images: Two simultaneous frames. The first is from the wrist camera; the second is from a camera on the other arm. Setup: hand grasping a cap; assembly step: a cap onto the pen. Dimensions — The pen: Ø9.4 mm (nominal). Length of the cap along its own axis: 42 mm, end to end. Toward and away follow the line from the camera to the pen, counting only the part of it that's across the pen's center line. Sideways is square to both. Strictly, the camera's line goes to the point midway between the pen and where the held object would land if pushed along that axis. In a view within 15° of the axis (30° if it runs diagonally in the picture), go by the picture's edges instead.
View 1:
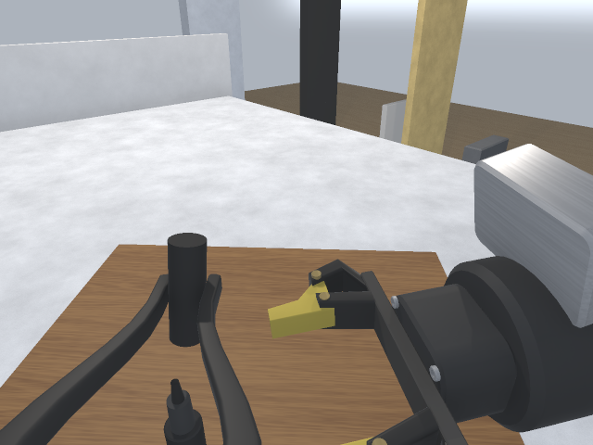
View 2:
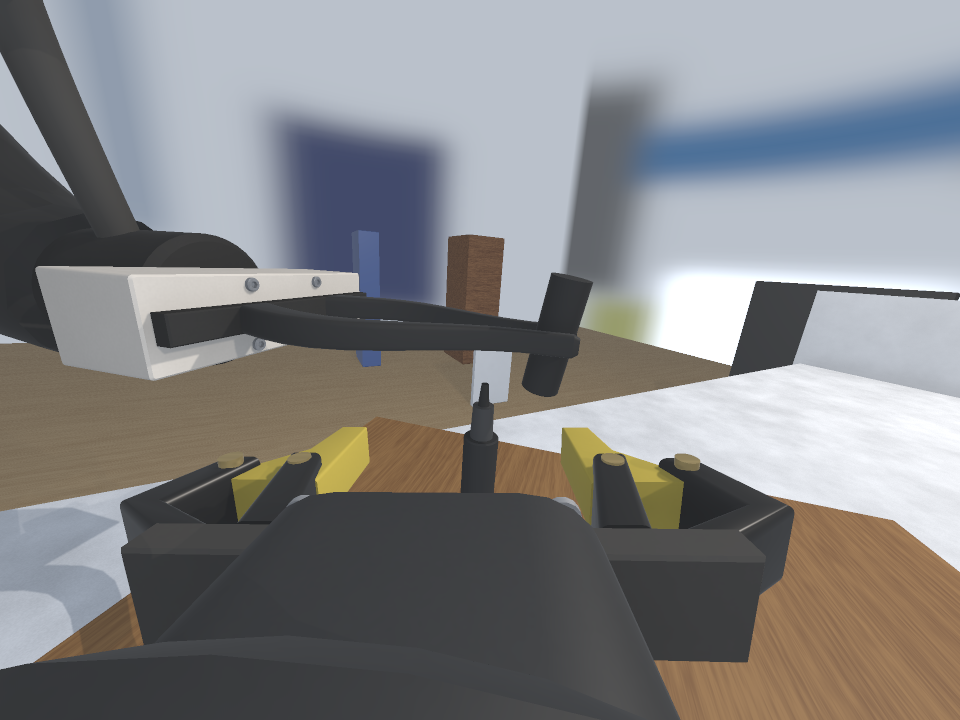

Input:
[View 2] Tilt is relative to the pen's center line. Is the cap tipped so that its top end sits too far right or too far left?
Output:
right
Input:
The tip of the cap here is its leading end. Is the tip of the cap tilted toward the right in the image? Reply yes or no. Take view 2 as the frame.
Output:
no
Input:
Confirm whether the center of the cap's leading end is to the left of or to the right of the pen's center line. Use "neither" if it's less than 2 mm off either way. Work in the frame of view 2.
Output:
right
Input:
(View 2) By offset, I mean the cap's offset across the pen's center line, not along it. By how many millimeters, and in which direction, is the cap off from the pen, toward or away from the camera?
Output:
2.0 mm toward the camera
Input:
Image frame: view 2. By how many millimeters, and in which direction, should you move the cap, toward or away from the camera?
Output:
2.0 mm away from the camera
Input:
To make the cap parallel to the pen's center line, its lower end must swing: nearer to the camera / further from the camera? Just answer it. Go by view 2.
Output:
nearer
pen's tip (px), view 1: (174, 381)
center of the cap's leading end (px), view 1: (187, 336)
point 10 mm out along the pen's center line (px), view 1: (170, 361)
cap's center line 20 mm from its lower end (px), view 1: (187, 292)
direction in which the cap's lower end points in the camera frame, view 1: [-0.09, 0.94, 0.33]
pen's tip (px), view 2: (485, 383)
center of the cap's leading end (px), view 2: (539, 387)
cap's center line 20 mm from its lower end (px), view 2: (553, 338)
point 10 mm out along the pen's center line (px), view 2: (486, 359)
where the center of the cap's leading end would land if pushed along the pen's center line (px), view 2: (539, 391)
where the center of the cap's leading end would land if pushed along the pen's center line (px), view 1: (187, 339)
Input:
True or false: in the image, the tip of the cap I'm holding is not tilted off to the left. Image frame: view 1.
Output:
False
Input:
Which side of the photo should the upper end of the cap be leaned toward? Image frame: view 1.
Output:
The left.
